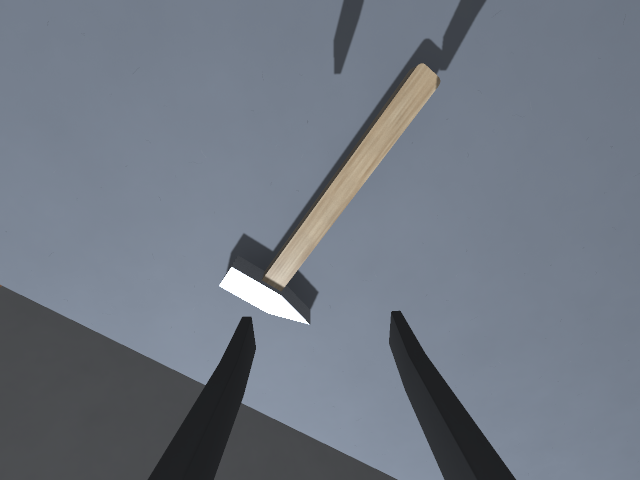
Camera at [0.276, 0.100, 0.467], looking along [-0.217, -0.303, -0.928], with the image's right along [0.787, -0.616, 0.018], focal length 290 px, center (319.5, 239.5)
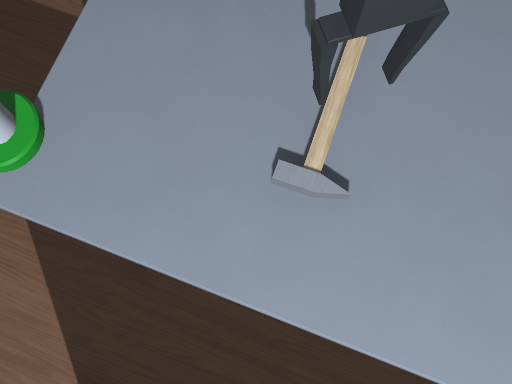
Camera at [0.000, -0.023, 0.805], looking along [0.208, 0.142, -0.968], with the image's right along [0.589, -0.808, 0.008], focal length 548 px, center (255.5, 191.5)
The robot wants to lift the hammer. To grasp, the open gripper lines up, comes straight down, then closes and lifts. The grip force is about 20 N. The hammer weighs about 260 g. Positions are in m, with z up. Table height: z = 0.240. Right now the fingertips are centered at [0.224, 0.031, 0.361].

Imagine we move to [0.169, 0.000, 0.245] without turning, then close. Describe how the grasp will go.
A finger hits the hammer on the way in.

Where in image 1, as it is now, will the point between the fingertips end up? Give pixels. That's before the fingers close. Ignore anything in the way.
[290, 297]

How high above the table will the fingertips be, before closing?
0.005 m

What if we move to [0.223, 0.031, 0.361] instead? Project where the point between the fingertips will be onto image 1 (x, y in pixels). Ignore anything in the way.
[318, 332]

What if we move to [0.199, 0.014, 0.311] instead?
[304, 315]

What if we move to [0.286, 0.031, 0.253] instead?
[384, 192]

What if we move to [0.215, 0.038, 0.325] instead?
[298, 287]
